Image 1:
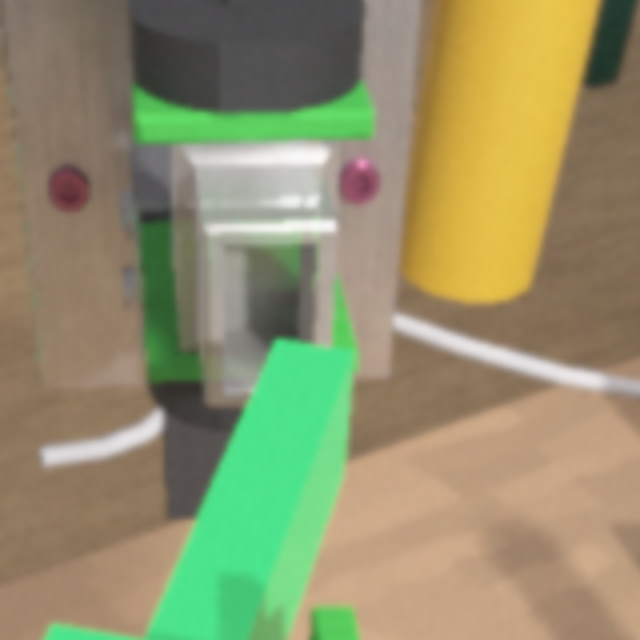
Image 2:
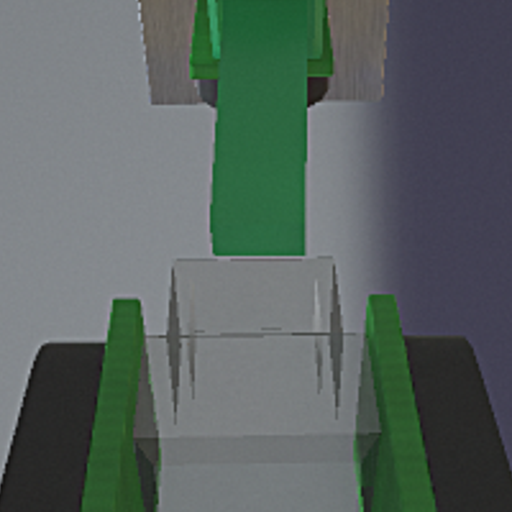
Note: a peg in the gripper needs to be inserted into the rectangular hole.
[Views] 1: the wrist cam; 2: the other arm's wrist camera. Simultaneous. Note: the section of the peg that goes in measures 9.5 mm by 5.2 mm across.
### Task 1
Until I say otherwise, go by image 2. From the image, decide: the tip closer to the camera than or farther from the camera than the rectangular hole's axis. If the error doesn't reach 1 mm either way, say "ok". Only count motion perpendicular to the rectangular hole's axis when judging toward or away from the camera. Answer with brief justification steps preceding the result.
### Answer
Image 2: tip at (258, 240), rectangular hole at (254, 299)
Image 1: tip at (311, 409), rectangular hole at (269, 320)
Let g be the gap along the axis, d the offset away from image 2's camera, and s the offset to the right in image 2
s ≈ 0.5 mm
In image 2 it looks 5.9 mm out along the axis: 0.62 g - 0.79 d = 5.9
In image 1 it looks 1.7 mm across the axis (right is positive): 0.98 d - 0.19 s = 1.7
Solving: g = 11.8 mm, d = 1.8 mm
Answer: Farther

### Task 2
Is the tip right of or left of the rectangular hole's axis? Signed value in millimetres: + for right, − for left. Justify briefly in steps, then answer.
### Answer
Tip at (258, 240), rectangular hole at (254, 299)
Gap along the axis ≈ 11.9 mm
Pushed straight in, it lands at (260, 316)
Its miss has a component of 5.8 px right
Scale that way ≈ 11.05 px/mm
Offset = 5.8 / 11.05 = 0.5 mm
Answer: +0.5

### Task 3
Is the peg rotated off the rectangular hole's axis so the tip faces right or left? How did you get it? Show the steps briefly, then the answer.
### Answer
Tip at (258, 240)
30 mm back along its center line: (265, 29)
If it were straight, that would be at (254, 99)
The difference has a component of 11.9 px right
At about 8.41 px/mm, that's 11.9 / 8.41 = 1.4 mm
Its tail end leans asin(1.4 / 30) = 3° that way, so its tip points left
Answer: Left

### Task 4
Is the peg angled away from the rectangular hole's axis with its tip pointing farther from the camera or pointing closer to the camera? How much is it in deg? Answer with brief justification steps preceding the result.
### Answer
Tip at (258, 240)
30 mm back along its center line: (265, 29)
If it were straight, that would be at (254, 99)
The difference has a component of 75.9 px closer to the camera
At about 8.28 px/mm, that's 75.9 / 8.28 = 9.2 mm
Its tail end leans asin(9.2 / 30) = 18° that way, so its tip points farther from the camera
Answer: Farther, 18°
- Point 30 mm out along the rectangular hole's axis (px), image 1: (311, 560)
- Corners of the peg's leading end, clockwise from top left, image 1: (276, 339), (354, 350), (343, 475), (271, 464)
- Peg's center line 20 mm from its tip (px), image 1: (240, 593)
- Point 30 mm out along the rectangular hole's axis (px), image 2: (251, 133)
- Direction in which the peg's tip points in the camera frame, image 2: [-0.02, 0.90, -0.43]
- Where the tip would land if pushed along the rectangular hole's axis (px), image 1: (294, 327)
